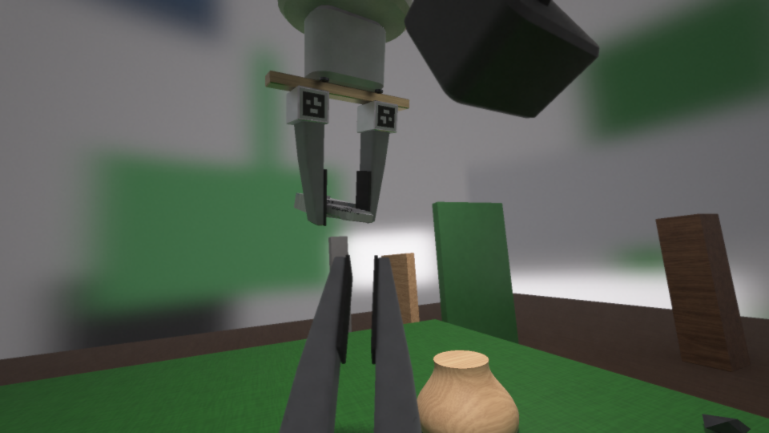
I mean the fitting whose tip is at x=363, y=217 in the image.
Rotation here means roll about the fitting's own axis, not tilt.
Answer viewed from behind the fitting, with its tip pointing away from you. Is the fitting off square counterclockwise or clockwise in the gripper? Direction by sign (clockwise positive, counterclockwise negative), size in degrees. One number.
-8.8
